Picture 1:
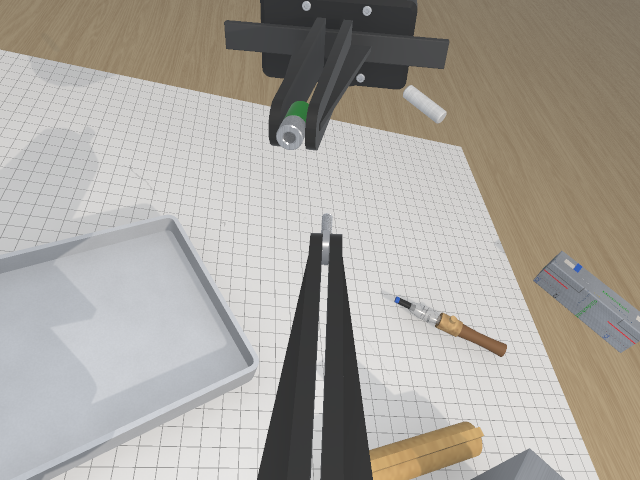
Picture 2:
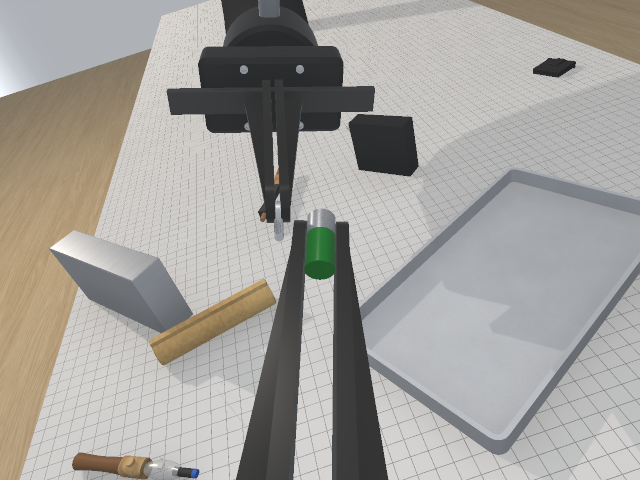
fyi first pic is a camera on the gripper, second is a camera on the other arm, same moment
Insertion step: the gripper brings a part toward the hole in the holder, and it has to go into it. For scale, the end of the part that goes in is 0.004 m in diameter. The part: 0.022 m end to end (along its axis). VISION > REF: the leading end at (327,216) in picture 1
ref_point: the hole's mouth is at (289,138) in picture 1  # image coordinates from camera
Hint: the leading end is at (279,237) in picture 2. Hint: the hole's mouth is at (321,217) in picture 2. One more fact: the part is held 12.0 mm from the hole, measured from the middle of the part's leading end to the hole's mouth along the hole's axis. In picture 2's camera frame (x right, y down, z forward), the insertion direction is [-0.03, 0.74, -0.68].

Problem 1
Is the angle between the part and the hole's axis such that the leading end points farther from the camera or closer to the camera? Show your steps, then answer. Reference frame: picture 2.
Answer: Leading end at (279,237)
20 mm back along its center line: (278,209)
If it were straight, that would be at (283,204)
The difference has a component of 4.9 px farther from the camera
At about 1.64 px/mm, that's 4.9 / 1.64 = 3.0 mm
Its tail end leans asin(3.0 / 20) = 9° that way, so its leading end points closer to the camera
Final answer: Closer

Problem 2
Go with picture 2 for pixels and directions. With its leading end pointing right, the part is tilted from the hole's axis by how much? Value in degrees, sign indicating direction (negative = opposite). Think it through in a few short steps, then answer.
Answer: Leading end at (279,237)
20 mm back along its center line: (278,209)
If it were straight, that would be at (283,204)
The difference has a component of 4.9 px left
At about 2.27 px/mm, that's 4.9 / 2.27 = 2.2 mm
Its tail end leans asin(2.2 / 20) = 6° that way, so its leading end points right
Final answer: 6

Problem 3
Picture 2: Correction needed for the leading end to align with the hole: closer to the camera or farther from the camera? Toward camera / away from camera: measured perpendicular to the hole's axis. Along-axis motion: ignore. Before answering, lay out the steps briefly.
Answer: Picture 2: leading end at (279,237), hole at (321,217)
Picture 1: leading end at (327,216), hole at (289,138)
Let g be the gap along the axis, d the offset away from picture 2's camera, and s the offset to the right in picture 2
s ≈ -15.5 mm
In picture 2 it looks -8.8 mm out along the axis: 0.7 g - 0.71 d - 0.05 s = -8.8
In picture 1 it looks 19.6 mm out along the axis: 0.47 g + 0.79 d + 0.39 s = 19.6
Solving: g = 12.0 mm, d = 25.3 mm
Final answer: Closer

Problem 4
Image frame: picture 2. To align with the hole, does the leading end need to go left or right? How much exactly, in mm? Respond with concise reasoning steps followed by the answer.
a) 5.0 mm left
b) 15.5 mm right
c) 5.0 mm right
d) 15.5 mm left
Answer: Leading end at (279,237), hole at (321,217)
Gap along the axis ≈ 12.0 mm
Pushed straight in, it lands at (276,260)
Its miss has a component of 41.3 px left
Scale that way ≈ 2.67 px/mm
Offset = 41.3 / 2.67 = 15.5 mm
Final answer: b
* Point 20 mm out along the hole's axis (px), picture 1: (277,164)
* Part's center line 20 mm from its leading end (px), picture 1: (325,256)
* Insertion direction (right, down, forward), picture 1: [0.15, -0.60, 0.79]
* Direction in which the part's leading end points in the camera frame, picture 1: [0.04, -0.72, 0.70]
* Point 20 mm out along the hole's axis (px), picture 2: (322,181)
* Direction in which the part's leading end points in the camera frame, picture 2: [0.09, 0.63, -0.77]
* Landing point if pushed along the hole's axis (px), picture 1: (331,199)

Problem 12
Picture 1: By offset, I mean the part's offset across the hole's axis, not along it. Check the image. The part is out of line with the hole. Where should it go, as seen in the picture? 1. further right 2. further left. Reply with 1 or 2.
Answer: 2

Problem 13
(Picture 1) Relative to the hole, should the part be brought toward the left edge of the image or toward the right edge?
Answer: It should be brought toward the left edge.
